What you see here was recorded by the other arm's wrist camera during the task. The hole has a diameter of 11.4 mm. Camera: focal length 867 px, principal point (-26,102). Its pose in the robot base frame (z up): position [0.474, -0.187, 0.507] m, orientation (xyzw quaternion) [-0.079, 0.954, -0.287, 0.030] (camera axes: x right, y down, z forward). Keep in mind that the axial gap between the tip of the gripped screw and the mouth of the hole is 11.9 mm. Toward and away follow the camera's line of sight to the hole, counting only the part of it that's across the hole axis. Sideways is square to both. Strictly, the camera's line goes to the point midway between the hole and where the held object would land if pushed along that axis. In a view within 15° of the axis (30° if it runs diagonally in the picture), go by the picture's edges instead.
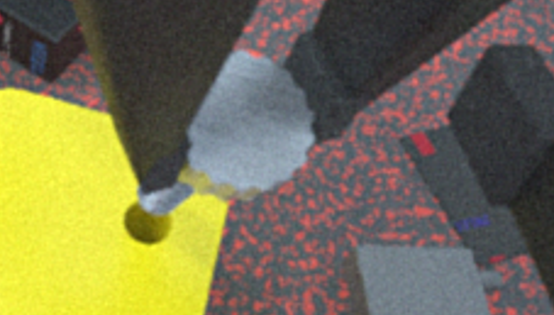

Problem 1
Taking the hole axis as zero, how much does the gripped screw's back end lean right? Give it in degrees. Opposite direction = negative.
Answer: 9
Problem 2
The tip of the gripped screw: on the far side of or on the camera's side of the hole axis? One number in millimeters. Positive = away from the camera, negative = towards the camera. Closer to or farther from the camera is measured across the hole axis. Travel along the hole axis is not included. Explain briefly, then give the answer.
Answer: Tip at (157,193), hole at (147,221)
Gap along the axis ≈ 11.9 mm
Pushed straight in, it lands at (150,213)
Its miss has a component of 8.9 px away from the camera
Scale that way ≈ 3.93 px/mm
Offset = 8.9 / 3.93 = 2.3 mm
Answer: 2.3
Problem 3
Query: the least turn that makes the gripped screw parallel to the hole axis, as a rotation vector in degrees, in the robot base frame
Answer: [9, 6, -1]
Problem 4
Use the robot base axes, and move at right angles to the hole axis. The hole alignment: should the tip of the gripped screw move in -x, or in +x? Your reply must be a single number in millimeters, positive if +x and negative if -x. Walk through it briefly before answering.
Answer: Move right ≈ 0.0 mm, along [-0.97, 0.25, -0.01]
Move away from the camera ≈ -2.3 mm, along [-0.25, -0.96, 0.09]
x: 0.0 × -0.97 + -2.3 × -0.25 = 0.6 mm
Answer: 0.6
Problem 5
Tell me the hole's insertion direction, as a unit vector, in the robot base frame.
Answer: [-0.01, -0.08, -1.00]
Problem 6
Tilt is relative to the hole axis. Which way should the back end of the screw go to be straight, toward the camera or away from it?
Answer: Away from the camera, by 8°.
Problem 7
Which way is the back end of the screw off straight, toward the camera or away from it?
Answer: Toward the camera, by 8°.
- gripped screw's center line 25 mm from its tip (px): (189,165)
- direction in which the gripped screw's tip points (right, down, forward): [-0.04, 0.32, 0.95]
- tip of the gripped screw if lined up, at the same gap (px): (154,202)
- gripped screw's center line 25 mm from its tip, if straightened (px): (176,144)
